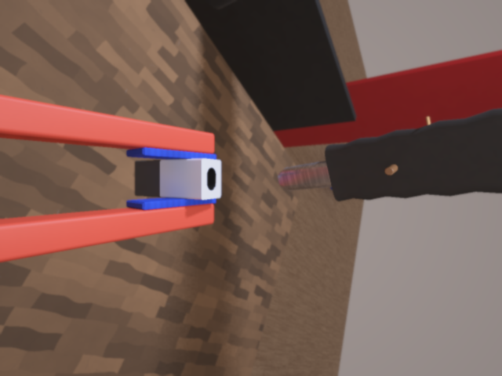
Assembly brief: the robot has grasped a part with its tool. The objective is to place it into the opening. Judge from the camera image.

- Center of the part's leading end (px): (281, 179)
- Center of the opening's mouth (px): (211, 179)
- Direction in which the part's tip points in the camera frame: [-0.70, 0.10, 0.70]
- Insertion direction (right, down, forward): [-0.90, -0.01, 0.44]
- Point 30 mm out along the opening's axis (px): (298, 179)
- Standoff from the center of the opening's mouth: 25.8 mm
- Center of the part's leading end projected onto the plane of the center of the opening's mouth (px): (207, 179)
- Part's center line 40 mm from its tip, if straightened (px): (455, 181)
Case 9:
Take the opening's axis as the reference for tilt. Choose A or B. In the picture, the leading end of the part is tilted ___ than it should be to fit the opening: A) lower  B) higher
A
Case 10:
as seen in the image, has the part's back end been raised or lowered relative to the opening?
it's been raised.
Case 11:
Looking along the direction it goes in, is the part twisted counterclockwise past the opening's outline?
Yes.
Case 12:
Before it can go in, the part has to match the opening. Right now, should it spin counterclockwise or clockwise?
clockwise
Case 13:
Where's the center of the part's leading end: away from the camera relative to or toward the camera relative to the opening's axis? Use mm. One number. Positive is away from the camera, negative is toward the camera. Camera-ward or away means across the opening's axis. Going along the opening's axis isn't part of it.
-2.3
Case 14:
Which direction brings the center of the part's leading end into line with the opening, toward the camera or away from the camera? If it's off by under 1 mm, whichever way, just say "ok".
Away
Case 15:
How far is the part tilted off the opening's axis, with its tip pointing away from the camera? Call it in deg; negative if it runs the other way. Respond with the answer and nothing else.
19
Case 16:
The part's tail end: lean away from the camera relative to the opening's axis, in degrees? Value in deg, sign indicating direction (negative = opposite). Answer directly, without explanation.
-19
